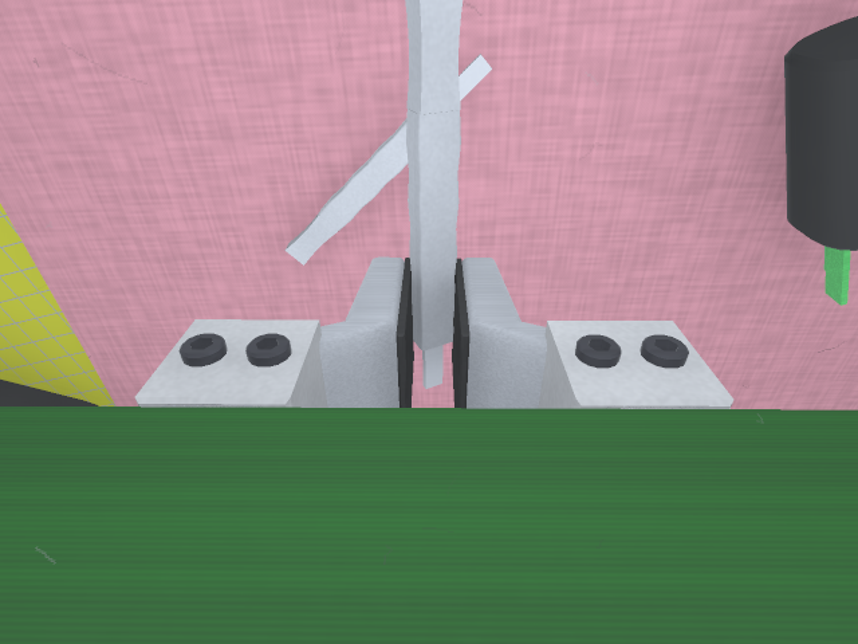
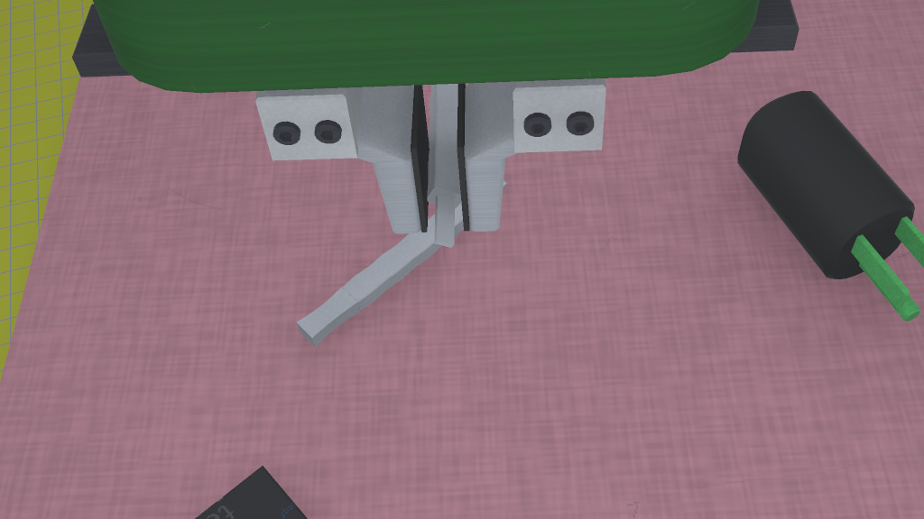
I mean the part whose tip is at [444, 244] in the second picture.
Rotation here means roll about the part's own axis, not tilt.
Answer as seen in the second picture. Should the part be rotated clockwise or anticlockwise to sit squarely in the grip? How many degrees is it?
Anticlockwise, 27 degrees
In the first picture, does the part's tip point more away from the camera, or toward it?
Away
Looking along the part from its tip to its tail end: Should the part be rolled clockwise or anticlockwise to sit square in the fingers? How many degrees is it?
Anticlockwise, 27 degrees
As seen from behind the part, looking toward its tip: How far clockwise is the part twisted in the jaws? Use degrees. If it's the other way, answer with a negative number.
-27
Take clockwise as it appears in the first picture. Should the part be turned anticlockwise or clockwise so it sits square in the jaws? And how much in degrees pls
Clockwise, 27 degrees
